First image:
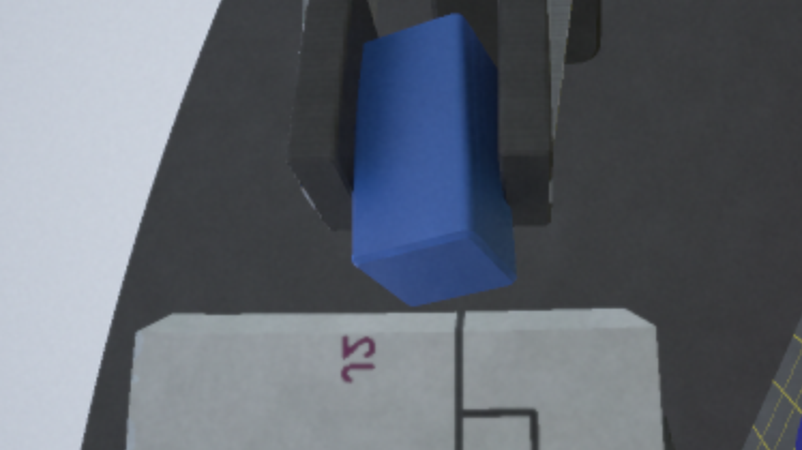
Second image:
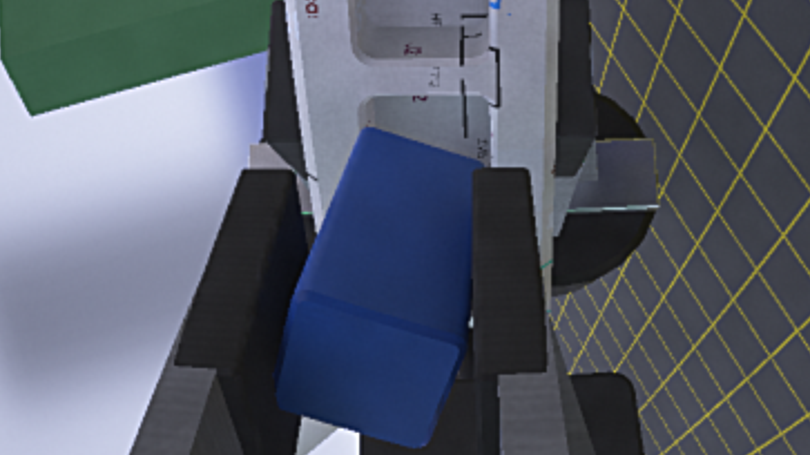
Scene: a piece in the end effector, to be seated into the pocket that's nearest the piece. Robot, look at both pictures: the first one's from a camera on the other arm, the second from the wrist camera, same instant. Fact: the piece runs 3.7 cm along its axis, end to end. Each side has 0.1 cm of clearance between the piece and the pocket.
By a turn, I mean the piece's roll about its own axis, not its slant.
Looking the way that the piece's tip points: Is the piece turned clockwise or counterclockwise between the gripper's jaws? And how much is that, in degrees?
19° clockwise
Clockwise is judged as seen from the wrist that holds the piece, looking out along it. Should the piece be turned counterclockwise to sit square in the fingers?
yes
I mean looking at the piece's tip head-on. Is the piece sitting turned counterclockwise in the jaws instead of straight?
yes
